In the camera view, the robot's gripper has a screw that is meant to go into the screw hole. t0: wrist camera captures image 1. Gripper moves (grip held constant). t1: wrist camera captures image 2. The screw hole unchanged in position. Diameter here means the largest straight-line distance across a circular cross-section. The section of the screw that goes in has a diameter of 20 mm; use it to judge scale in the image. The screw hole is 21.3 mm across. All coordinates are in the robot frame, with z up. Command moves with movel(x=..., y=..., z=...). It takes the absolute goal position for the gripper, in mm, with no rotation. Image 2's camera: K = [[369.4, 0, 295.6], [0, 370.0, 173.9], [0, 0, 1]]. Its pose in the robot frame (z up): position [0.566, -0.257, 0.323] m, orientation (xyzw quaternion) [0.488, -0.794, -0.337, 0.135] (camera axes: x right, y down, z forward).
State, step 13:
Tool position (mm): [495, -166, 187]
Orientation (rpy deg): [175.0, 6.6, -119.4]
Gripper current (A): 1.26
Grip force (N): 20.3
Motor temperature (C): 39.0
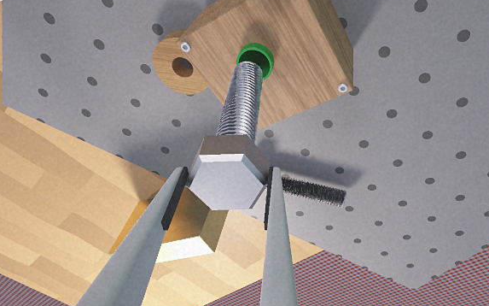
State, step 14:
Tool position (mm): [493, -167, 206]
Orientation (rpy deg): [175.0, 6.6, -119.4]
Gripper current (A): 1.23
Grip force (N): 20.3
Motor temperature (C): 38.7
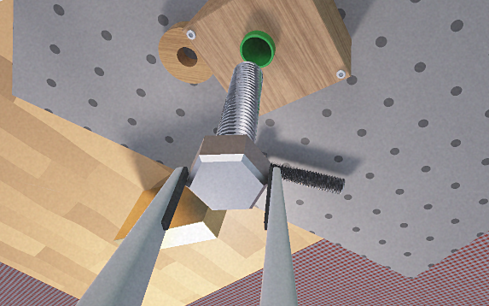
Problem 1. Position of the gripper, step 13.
[495, -166, 187]
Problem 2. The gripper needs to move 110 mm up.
movel(x=493, y=-167, z=316)
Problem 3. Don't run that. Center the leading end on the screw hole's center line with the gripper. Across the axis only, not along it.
movel(x=495, y=-168, z=206)
